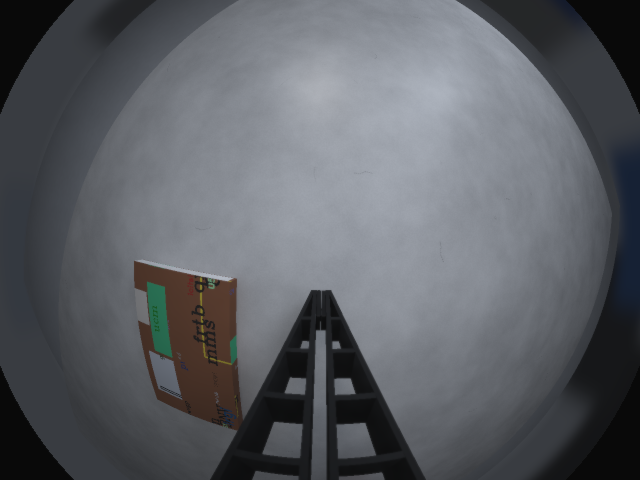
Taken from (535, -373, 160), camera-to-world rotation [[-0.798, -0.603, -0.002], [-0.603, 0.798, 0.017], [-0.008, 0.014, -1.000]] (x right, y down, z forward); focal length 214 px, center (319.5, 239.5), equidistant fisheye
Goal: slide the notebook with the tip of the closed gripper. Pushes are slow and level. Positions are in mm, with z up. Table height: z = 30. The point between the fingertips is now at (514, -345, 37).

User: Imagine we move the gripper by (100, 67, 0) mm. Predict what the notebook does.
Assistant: It slides, and turns counterclockwise by about 35° (seen from above).
